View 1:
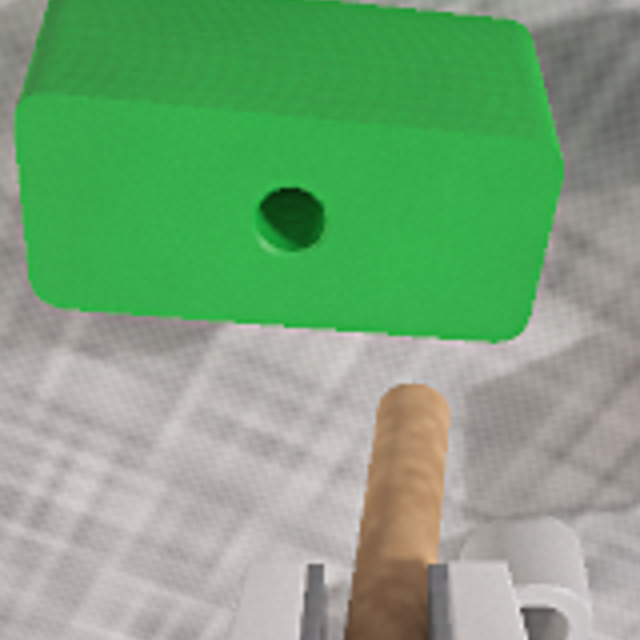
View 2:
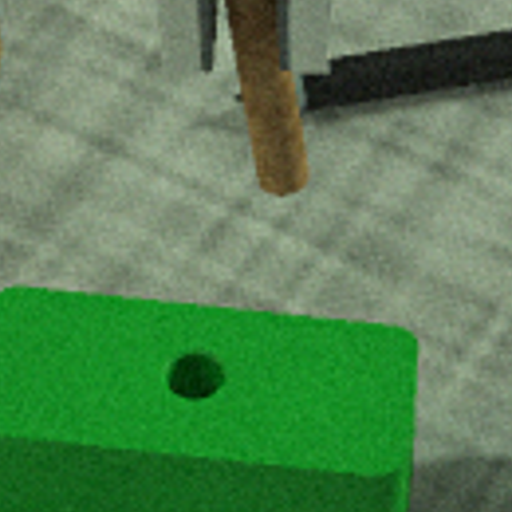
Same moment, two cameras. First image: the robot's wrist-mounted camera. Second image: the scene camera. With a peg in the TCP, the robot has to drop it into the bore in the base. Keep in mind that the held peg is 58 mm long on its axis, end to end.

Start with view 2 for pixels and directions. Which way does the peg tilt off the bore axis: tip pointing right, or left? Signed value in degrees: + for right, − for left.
7.1
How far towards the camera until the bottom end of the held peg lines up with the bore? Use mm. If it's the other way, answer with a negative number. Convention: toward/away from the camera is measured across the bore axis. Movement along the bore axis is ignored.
2.4
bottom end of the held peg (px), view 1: (413, 413)
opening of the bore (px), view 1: (290, 222)
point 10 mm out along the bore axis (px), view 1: (290, 265)
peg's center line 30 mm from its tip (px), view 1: (389, 615)
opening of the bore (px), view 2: (194, 374)
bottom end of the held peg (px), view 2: (283, 176)
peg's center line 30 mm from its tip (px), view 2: (257, 32)
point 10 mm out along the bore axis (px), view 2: (193, 333)
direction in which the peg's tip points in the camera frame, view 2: [0.12, 0.70, 0.70]
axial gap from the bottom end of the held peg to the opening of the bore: 43.2 mm
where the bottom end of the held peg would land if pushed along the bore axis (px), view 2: (282, 361)
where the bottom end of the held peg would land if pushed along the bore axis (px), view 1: (396, 200)
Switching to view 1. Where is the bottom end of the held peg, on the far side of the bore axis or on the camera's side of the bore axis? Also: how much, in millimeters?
camera's side, 2.7 mm
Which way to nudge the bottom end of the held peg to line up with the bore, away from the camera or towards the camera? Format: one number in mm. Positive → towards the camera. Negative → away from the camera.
-2.7
